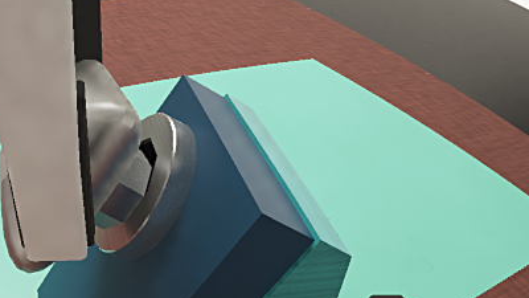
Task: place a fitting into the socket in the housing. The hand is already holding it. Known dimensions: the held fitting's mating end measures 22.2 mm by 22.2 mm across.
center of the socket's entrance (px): (129, 180)
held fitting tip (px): (125, 191)
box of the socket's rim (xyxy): [106, 141, 154, 220]
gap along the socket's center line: 2.7 mm
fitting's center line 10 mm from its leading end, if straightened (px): (94, 178)
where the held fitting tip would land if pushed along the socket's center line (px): (134, 195)
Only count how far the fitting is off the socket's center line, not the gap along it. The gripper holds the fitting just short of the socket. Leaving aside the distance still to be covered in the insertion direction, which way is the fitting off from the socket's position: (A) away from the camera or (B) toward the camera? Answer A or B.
B
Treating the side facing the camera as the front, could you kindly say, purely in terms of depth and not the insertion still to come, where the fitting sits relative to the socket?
In front of it
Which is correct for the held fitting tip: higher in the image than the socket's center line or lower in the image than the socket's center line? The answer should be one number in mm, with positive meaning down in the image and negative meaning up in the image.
3.3
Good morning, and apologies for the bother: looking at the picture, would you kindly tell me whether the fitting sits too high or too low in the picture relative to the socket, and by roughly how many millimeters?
Too low, by 3.3 mm
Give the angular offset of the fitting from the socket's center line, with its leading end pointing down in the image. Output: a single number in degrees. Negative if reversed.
5
